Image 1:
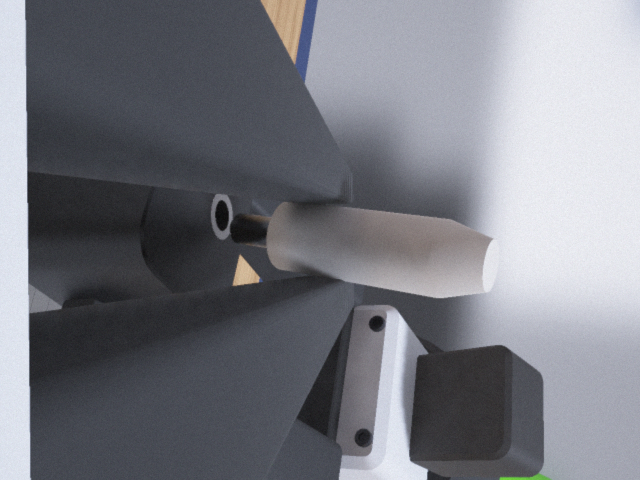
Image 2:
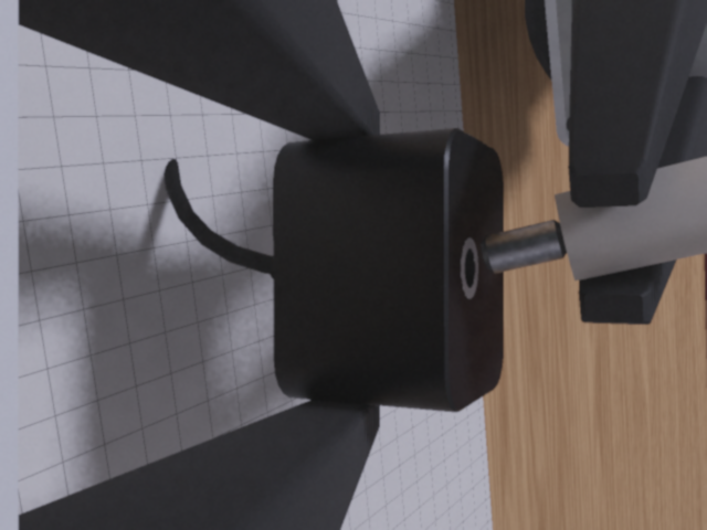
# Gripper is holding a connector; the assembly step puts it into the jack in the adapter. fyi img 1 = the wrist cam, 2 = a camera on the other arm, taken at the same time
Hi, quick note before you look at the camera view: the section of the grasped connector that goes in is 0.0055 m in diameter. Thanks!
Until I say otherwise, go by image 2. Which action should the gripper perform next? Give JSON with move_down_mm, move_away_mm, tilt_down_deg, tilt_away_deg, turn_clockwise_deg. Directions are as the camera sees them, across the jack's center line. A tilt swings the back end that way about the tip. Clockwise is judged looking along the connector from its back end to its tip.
{"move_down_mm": 1.7, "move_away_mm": 1.4, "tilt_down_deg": 13, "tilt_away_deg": -7, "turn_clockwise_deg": 0}

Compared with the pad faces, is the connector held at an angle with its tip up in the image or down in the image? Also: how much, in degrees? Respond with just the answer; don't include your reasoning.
8 degrees down
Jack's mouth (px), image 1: (222, 215)
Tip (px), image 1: (236, 227)
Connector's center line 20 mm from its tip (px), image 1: (331, 242)
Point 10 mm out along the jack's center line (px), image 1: (273, 214)
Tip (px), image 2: (484, 255)
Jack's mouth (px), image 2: (469, 268)
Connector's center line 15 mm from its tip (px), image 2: (595, 230)
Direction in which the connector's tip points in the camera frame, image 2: [-0.92, 0.22, 0.32]
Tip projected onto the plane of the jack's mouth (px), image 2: (466, 256)
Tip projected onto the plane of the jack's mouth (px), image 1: (223, 227)
